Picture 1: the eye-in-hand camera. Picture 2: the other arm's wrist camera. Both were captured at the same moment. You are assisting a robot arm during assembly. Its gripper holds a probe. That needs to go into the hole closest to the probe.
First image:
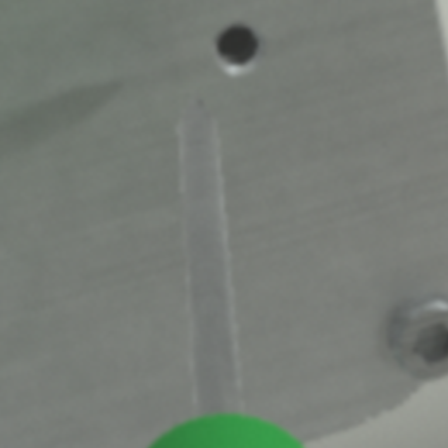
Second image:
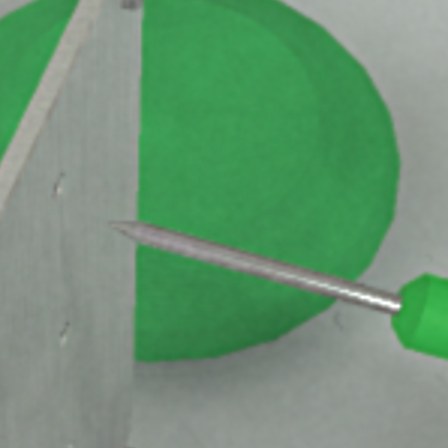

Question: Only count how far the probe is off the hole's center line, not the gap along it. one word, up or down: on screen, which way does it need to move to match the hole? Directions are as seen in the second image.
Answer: up
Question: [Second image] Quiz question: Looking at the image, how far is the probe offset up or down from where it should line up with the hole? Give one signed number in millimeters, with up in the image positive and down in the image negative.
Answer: -2.4 mm
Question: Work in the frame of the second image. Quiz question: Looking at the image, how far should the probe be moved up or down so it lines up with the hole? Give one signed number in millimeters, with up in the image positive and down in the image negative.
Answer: +2.4 mm
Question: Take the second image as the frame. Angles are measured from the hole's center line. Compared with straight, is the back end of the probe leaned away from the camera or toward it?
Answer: Away from the camera
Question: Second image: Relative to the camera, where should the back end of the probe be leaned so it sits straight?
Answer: Toward the camera
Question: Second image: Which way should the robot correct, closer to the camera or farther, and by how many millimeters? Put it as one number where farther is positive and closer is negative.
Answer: -3.6 mm
